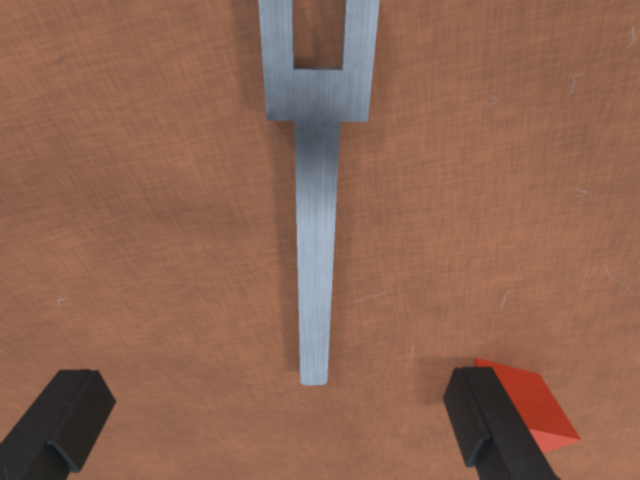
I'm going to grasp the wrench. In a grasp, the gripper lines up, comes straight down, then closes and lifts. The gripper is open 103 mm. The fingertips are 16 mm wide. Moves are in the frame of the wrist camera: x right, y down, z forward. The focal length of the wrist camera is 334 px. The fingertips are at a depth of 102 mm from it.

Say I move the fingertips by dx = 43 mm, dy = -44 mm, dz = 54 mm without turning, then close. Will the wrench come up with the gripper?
Yes

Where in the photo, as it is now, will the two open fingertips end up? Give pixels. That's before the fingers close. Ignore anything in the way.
[274, 239] and [493, 239]

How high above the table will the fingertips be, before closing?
7 mm
